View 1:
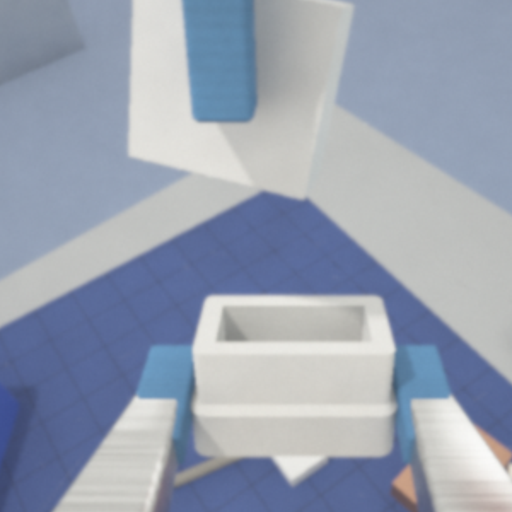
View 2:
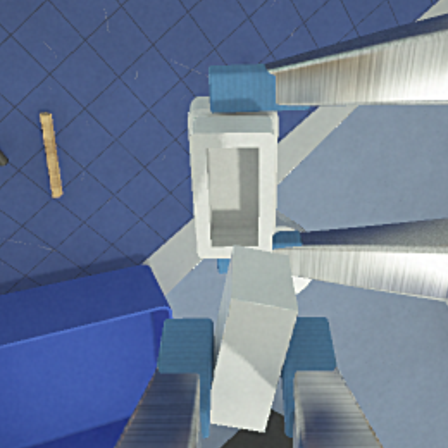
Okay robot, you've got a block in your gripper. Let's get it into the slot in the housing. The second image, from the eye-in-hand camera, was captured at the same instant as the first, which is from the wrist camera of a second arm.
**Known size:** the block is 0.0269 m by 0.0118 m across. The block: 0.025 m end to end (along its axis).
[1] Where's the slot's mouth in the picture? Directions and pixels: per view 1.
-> (293, 322)
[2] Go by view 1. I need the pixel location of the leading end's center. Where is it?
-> (227, 167)
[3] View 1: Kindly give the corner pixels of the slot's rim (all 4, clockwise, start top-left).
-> (222, 305), (364, 305), (372, 341), (215, 341)
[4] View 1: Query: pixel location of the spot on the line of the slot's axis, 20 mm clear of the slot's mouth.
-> (293, 222)
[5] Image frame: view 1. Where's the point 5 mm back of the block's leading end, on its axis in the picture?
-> (231, 135)
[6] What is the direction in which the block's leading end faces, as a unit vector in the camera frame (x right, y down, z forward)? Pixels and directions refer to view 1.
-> [-0.18, 0.84, 0.51]
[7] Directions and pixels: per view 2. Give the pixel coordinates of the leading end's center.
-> (247, 305)
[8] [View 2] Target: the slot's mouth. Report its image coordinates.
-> (233, 199)
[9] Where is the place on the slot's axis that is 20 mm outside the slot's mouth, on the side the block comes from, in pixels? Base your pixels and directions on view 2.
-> (232, 241)
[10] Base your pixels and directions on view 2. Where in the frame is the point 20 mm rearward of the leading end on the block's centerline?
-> (248, 354)
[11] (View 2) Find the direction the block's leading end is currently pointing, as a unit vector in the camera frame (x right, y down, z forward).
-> [0.00, -0.43, 0.90]
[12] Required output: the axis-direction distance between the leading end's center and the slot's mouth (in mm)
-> 30 mm
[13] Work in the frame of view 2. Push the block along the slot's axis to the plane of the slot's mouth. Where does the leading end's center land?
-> (246, 234)
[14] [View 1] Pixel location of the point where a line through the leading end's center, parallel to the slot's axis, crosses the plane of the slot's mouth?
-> (237, 332)
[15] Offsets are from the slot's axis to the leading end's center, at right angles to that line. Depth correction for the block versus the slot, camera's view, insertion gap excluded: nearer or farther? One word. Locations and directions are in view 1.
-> farther
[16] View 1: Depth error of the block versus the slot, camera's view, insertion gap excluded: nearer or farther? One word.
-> nearer
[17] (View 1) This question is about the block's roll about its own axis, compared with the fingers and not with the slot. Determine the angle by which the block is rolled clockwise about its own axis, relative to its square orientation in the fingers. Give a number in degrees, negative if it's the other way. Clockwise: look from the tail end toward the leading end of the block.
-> 13
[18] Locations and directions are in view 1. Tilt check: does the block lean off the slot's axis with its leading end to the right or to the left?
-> left
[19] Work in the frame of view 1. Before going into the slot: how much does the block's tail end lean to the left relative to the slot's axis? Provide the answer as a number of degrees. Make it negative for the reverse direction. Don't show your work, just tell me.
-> -10
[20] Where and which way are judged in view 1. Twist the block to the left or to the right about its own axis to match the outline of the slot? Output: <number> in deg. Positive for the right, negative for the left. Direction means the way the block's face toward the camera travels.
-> 13
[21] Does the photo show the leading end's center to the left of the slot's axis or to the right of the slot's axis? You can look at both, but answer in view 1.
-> left
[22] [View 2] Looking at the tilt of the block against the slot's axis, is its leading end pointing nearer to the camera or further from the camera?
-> further
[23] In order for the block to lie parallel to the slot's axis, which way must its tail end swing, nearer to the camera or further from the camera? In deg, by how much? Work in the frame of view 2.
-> further, 10°
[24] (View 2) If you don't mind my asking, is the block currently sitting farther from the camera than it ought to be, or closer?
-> farther
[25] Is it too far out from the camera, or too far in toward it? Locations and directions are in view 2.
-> Too far out from the camera, 10 mm.
